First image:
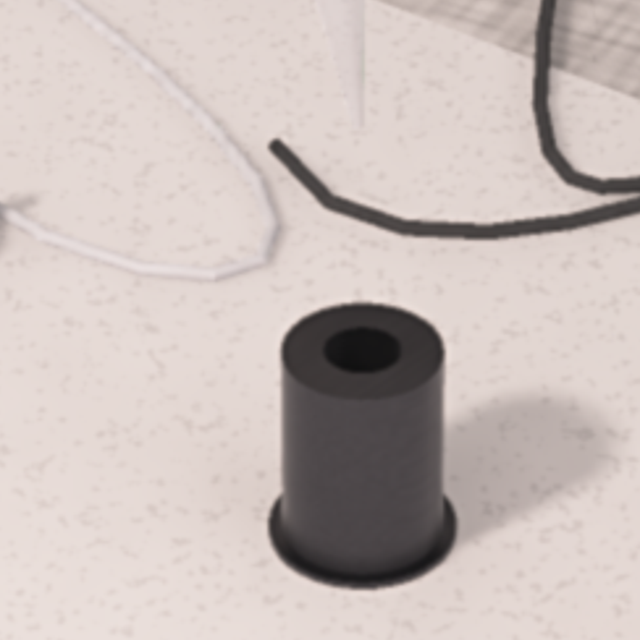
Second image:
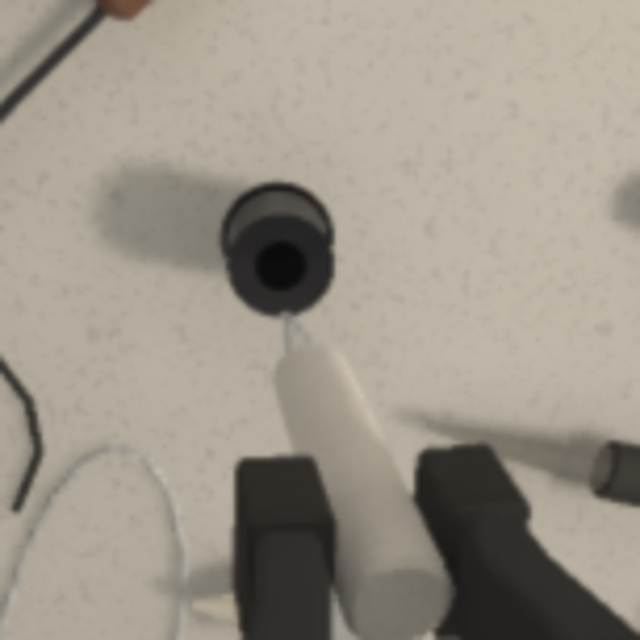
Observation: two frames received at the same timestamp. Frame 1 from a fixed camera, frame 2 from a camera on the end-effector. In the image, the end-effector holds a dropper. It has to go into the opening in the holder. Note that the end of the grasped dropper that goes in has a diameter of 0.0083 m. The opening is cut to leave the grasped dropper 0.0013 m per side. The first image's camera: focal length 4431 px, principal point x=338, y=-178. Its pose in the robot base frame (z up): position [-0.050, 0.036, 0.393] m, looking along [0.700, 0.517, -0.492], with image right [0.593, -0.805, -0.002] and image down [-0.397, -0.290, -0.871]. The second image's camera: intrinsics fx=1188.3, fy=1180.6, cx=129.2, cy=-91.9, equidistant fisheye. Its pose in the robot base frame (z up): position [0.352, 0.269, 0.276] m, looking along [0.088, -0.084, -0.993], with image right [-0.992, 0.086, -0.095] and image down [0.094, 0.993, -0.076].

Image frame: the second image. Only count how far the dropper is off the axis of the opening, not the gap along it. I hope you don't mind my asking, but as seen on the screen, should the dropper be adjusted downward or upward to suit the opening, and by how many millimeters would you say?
Upward, 0.7 mm
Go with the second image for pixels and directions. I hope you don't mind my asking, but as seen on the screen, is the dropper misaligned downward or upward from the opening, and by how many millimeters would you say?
Downward, 0.7 mm
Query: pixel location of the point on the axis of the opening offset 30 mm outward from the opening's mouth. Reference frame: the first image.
x=362, y=168
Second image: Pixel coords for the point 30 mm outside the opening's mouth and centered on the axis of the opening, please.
x=285, y=302
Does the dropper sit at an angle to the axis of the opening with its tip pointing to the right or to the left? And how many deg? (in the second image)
5° left
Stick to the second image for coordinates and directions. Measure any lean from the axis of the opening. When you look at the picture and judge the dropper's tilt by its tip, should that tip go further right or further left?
The tip should go further right.
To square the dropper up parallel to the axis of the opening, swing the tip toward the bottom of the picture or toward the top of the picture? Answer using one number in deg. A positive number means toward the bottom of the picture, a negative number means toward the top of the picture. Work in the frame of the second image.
+4
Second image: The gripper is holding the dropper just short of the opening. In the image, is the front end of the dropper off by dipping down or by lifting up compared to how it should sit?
up
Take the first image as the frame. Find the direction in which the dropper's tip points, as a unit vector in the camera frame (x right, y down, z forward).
[0.12, 0.85, 0.51]
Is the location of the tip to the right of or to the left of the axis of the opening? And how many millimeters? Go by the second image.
0.0 mm
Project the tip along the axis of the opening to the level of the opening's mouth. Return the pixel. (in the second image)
x=280, y=269
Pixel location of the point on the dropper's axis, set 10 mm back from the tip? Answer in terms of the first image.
x=349, y=64
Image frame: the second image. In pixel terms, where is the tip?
x=286, y=315
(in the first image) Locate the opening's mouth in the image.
x=362, y=350
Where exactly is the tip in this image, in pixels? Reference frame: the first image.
x=358, y=125
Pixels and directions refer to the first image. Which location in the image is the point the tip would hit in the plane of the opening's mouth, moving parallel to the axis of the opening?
x=358, y=348
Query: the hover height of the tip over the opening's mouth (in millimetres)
36.6
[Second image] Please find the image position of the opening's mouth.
x=281, y=266
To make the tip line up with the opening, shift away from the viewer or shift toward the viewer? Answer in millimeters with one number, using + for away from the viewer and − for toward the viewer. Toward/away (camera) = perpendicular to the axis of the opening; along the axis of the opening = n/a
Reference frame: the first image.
-0.5
